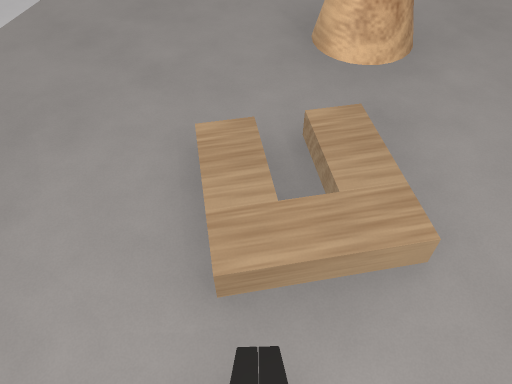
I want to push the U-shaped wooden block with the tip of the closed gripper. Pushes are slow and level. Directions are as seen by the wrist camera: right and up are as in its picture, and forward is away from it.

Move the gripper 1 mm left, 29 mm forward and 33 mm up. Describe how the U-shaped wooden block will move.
It slides, and turns clockwise by about 10° (seen from above).
